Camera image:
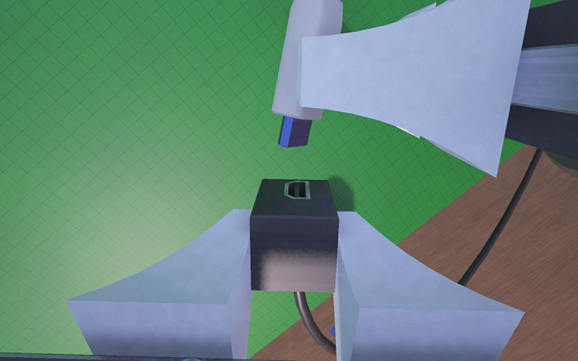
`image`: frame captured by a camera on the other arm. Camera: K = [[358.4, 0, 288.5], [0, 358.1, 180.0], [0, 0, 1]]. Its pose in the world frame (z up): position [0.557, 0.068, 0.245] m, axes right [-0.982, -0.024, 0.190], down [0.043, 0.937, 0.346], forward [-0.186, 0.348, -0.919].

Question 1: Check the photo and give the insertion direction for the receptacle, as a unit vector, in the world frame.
[0.00, 1.00, 0.06]
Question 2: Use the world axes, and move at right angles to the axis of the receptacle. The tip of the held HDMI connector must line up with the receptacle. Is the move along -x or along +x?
-x
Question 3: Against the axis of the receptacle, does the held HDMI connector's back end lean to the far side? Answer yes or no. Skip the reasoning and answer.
yes
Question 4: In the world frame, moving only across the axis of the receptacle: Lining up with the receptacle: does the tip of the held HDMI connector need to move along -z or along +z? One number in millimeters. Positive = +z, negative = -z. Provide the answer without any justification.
6
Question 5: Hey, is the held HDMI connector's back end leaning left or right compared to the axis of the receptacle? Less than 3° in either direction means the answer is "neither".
right
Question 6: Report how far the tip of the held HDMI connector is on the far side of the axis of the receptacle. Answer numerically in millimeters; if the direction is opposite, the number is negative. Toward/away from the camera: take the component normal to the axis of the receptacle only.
6
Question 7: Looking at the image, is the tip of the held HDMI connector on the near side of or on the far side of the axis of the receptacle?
far side
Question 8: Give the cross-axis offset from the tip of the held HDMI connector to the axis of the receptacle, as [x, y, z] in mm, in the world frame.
[-0.7, -0.3, 6.1]
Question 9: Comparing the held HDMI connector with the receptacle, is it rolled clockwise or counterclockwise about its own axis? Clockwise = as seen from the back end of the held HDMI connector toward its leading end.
clockwise
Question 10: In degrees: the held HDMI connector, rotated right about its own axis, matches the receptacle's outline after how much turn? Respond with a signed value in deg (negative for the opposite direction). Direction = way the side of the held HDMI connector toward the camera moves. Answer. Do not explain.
26.6
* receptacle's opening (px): (297,189)
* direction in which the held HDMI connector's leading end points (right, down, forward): [-0.20, 0.95, 0.24]
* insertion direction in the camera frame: [-0.01, 0.95, 0.30]
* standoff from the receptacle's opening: 13 mm
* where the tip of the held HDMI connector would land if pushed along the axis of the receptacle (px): (290,183)
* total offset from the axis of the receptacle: 6 mm
